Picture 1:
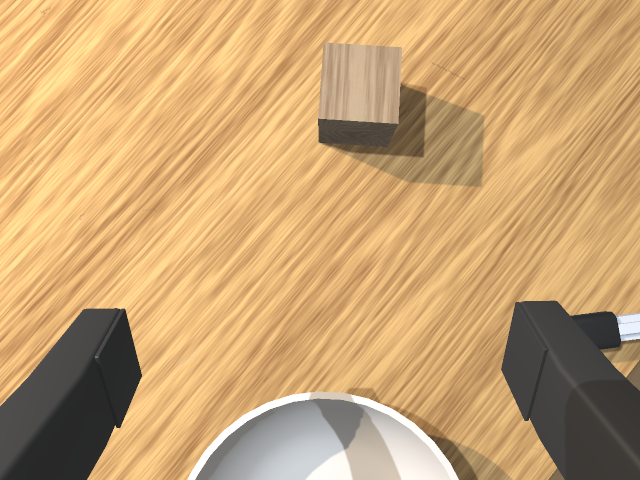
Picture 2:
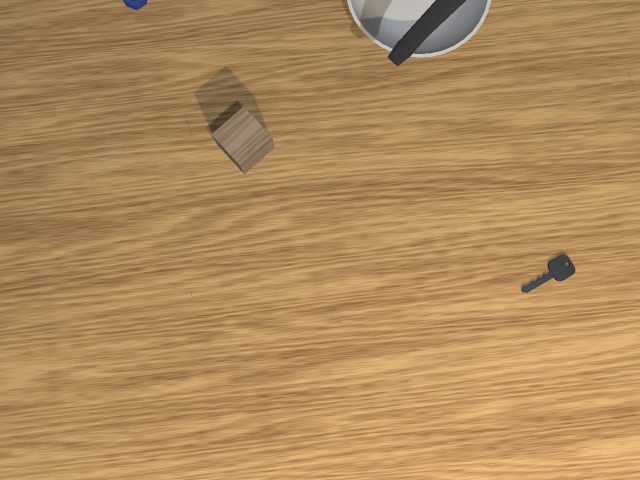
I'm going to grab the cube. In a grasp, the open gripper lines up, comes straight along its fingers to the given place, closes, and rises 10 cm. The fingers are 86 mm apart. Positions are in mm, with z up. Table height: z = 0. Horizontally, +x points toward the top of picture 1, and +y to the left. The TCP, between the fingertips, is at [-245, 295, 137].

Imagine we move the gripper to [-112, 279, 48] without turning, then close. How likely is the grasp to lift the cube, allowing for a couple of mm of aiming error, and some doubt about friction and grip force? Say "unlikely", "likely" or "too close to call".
unlikely

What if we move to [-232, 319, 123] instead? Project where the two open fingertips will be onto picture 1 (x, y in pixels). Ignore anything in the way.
[64, 285] and [393, 280]

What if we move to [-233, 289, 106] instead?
[192, 290] and [484, 285]
